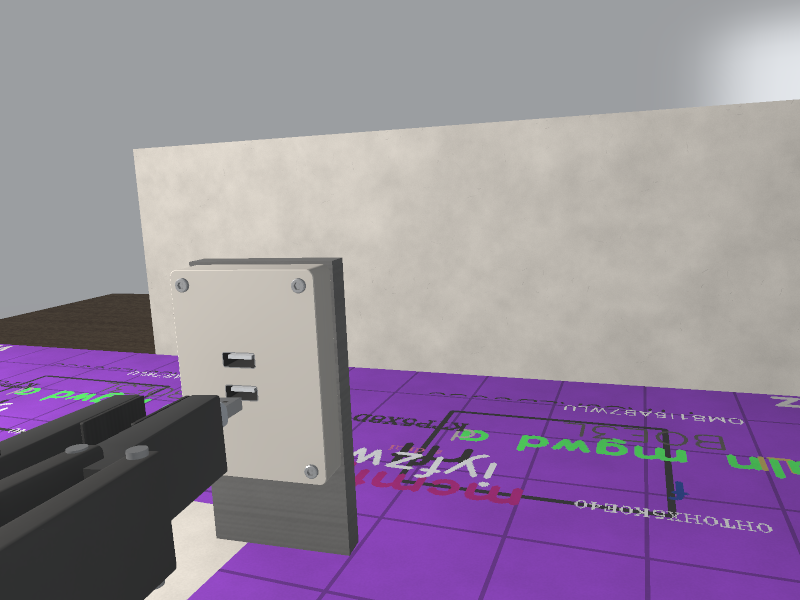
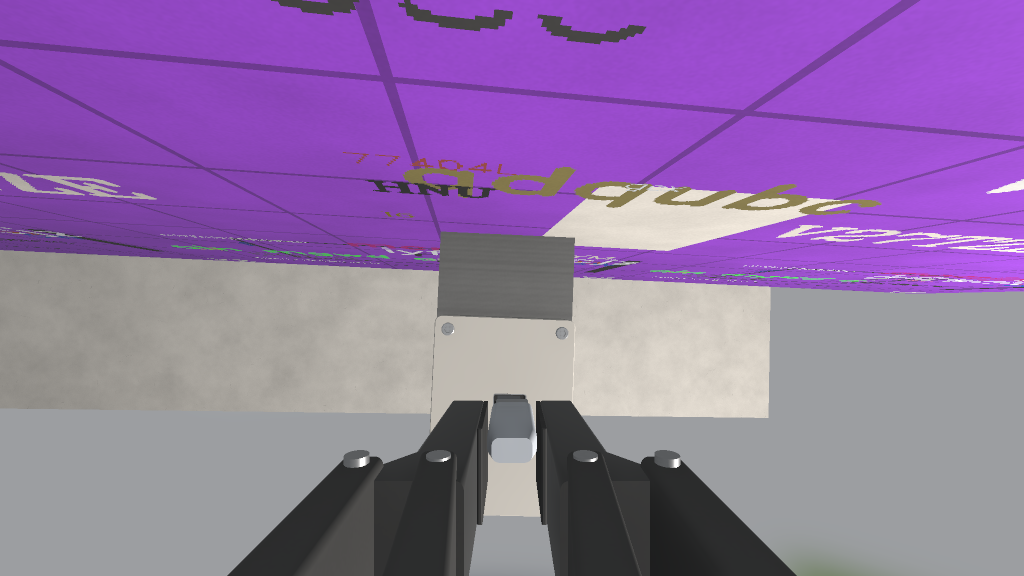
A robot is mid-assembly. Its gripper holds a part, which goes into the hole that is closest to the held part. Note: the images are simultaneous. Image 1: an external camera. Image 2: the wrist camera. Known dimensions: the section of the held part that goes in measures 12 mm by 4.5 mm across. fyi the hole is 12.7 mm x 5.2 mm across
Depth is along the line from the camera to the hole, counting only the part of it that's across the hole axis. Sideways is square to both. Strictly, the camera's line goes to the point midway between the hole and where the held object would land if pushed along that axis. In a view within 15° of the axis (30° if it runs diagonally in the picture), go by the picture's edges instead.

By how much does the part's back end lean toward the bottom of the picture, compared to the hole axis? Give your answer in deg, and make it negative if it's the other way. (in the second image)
+2
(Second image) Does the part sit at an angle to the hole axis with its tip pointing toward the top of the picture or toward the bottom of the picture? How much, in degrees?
Up, 2°
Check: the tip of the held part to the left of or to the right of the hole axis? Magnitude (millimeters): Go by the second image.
Right, 1 mm
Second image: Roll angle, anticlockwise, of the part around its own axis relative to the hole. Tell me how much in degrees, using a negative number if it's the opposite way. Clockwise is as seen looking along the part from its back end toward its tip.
+2
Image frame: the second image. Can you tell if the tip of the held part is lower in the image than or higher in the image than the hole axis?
Higher
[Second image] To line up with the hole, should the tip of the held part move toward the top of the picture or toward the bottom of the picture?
Down
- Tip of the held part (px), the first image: (226, 403)
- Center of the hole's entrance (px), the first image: (241, 392)
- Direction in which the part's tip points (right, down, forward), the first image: [0.25, -0.14, 0.96]
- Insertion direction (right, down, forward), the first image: [0.28, -0.18, 0.94]
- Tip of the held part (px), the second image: (512, 404)
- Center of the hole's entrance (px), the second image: (509, 401)
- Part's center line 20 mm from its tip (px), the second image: (512, 420)
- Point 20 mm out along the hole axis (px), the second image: (511, 413)
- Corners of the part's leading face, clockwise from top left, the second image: (496, 399), (527, 399), (527, 410), (496, 410)
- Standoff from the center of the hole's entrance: 9 mm
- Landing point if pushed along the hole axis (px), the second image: (511, 399)
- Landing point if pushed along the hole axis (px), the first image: (240, 394)
